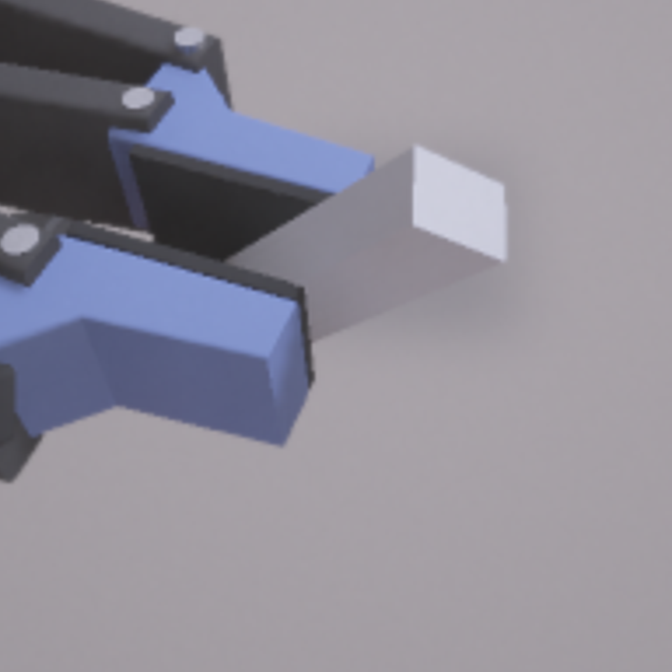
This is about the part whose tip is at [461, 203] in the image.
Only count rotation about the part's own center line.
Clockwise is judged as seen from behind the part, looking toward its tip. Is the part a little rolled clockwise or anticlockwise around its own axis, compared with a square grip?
clockwise
